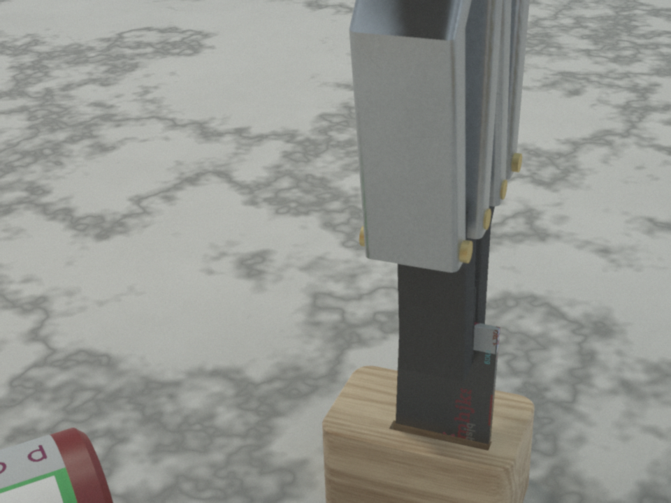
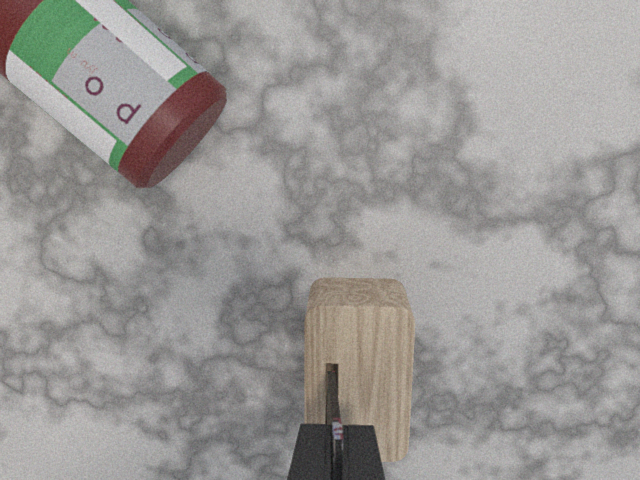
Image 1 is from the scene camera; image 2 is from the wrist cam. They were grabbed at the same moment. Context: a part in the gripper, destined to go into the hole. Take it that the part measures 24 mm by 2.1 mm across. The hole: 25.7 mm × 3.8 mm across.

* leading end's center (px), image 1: [442, 431]
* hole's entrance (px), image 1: [439, 435]
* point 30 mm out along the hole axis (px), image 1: [442, 334]
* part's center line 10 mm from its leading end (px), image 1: [444, 397]
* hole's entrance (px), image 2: [331, 403]
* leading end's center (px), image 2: [330, 407]
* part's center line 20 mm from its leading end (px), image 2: [334, 450]
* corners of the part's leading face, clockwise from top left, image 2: [327, 370], [334, 370], [333, 443], [326, 443]
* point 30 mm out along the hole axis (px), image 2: [329, 469]
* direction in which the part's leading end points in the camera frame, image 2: [-0.04, -0.27, 0.96]
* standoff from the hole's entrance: 1 mm
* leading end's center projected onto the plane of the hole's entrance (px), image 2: [330, 405]
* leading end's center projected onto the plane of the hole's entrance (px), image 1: [442, 436]
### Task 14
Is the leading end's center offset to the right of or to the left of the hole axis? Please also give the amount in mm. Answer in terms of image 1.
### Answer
1 mm right
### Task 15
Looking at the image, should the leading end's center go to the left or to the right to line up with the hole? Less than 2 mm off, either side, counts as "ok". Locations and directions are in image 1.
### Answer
ok
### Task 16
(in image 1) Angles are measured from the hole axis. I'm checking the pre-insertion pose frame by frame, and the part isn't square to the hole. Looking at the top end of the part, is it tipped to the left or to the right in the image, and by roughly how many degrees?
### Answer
To the right, about 2°
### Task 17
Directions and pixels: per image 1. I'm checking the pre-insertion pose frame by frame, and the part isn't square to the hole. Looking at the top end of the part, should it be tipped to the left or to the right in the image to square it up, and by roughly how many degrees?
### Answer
To the left, about 2°
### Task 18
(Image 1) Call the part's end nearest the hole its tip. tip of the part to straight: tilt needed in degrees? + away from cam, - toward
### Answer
+4°
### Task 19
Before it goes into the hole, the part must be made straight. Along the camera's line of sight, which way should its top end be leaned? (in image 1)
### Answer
Toward the camera
